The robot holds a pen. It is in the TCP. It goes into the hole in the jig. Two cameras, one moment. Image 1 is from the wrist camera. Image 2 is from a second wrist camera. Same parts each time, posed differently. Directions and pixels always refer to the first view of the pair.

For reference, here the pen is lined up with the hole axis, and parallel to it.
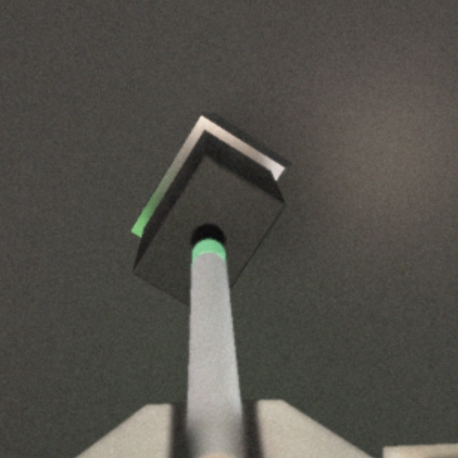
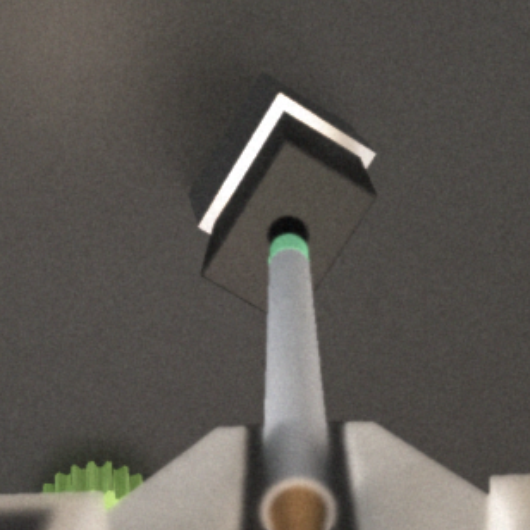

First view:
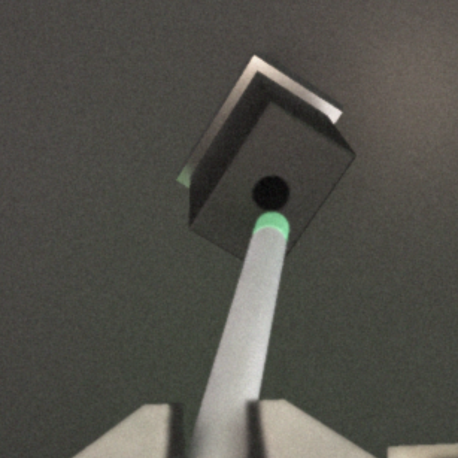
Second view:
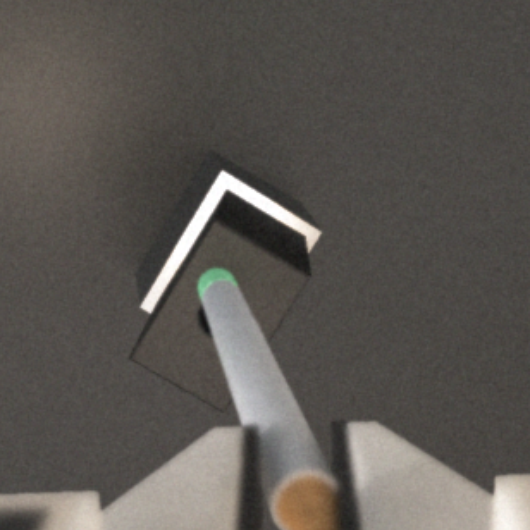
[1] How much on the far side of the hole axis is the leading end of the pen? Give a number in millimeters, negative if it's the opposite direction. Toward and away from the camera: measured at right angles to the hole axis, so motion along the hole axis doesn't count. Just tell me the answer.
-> 7

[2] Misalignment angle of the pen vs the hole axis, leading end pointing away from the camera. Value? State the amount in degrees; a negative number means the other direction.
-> 2

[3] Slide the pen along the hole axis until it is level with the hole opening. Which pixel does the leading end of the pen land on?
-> (271, 224)

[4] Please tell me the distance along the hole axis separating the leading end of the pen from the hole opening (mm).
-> 2 mm
